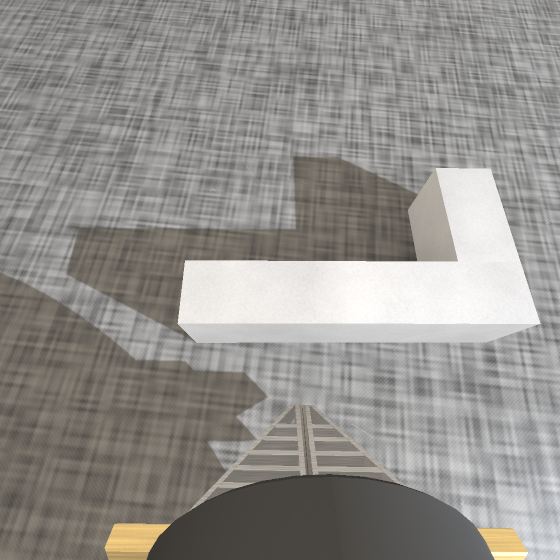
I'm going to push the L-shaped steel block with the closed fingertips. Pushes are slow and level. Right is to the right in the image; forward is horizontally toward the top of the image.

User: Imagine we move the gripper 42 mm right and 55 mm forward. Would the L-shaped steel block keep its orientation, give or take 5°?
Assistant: Yes.
